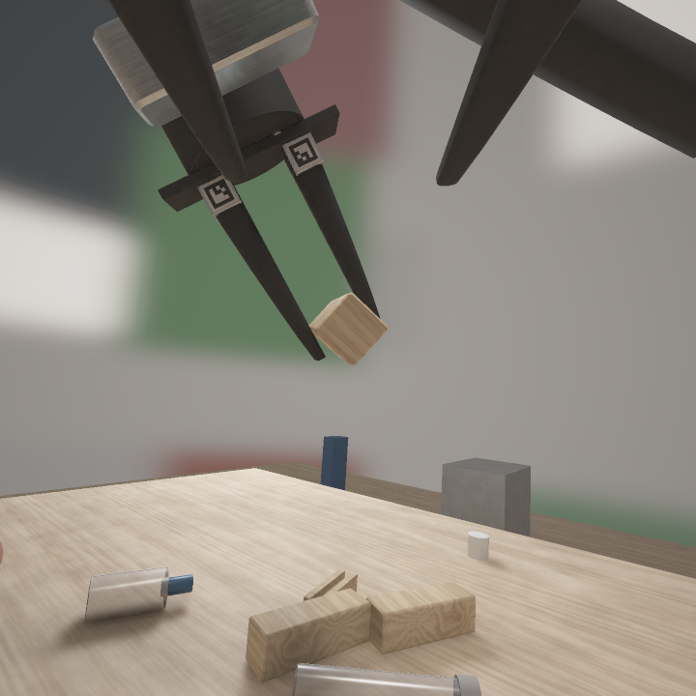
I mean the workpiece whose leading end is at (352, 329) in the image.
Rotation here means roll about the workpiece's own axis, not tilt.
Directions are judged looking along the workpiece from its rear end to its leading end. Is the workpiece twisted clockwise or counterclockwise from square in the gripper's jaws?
clockwise
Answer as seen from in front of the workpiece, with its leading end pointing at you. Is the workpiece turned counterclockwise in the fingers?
yes
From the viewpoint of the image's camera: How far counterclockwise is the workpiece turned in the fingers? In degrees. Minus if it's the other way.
19
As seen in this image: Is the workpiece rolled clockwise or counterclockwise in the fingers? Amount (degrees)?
counterclockwise, 19°
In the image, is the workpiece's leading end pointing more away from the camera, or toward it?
toward
